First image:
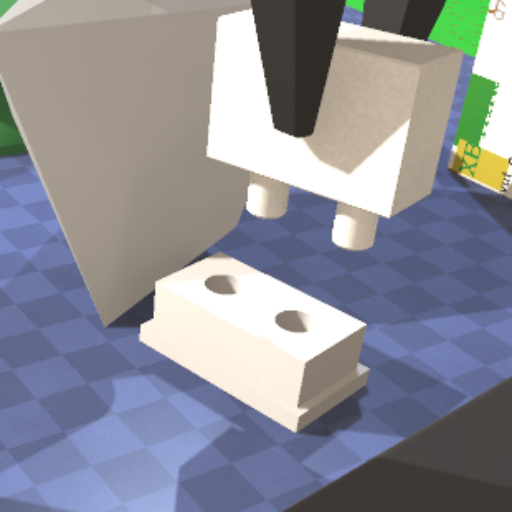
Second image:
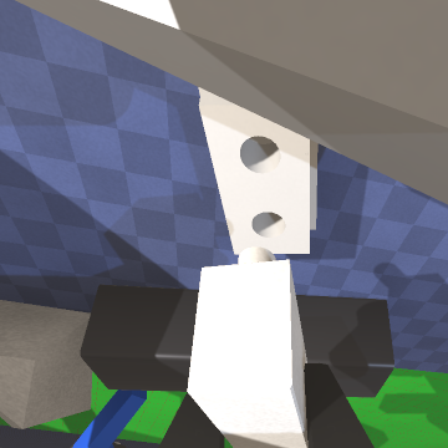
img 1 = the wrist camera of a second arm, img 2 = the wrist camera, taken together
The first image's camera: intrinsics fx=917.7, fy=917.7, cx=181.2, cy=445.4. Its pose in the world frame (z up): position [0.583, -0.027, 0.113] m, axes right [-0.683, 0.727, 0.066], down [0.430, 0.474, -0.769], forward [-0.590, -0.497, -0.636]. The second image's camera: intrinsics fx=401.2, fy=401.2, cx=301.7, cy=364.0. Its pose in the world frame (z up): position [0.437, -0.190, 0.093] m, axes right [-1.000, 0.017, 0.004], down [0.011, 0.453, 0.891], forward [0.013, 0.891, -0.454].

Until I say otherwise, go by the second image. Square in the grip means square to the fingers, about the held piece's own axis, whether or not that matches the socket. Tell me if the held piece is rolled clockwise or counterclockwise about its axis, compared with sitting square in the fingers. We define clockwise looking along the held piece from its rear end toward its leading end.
counterclockwise
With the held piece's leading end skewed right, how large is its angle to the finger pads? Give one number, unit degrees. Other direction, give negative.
+2
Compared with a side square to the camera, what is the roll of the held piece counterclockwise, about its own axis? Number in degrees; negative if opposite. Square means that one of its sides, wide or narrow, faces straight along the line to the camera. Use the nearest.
+11
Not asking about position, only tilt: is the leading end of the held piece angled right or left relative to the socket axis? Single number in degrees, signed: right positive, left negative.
-1
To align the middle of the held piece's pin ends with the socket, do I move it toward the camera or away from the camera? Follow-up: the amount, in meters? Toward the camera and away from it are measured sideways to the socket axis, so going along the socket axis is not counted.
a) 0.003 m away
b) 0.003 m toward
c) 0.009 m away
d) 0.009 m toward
d
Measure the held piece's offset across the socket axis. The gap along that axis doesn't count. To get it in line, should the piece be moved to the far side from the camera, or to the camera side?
To the camera side, 9 mm.
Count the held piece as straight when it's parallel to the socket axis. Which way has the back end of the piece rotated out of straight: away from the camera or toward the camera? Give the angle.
Toward the camera, 2°
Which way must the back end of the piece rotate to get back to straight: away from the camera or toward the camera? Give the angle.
Away from the camera, 2°
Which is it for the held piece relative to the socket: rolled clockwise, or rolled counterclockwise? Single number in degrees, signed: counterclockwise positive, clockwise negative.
+4
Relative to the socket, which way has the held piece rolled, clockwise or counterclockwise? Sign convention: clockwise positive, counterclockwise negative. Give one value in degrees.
-4
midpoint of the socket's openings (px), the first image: [259, 302]
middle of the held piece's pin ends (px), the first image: [307, 227]
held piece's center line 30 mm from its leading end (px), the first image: [333, 61]
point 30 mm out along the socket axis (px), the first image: [278, 163]
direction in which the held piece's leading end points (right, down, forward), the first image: [-0.06, 0.79, 0.60]
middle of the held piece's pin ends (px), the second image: [265, 288]
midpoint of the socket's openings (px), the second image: [264, 193]
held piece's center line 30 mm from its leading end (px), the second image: [263, 410]
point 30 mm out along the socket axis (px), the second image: [259, 299]
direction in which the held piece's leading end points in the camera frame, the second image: [-0.03, -0.88, 0.48]
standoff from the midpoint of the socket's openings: 0.020 m
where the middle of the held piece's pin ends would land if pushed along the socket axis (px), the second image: [268, 222]
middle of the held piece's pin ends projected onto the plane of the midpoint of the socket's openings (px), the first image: [292, 319]
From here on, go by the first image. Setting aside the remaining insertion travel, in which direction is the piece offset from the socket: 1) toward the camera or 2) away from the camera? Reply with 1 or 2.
1
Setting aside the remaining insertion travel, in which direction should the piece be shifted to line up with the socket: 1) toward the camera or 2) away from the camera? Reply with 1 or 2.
2
